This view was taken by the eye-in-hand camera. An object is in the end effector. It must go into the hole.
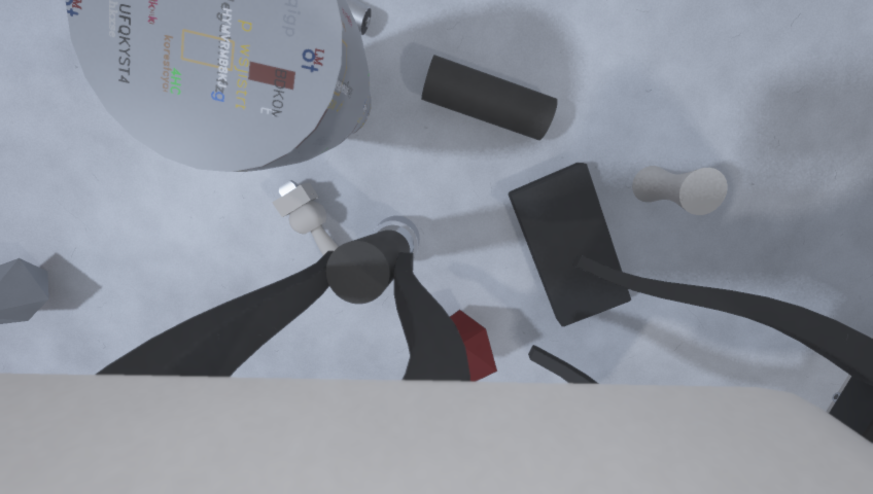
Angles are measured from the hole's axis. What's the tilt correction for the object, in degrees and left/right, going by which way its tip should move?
2° left

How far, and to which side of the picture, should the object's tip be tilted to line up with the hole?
2° to the left

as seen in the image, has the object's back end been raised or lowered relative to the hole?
it's been raised.

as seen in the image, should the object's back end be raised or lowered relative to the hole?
it should be lowered.
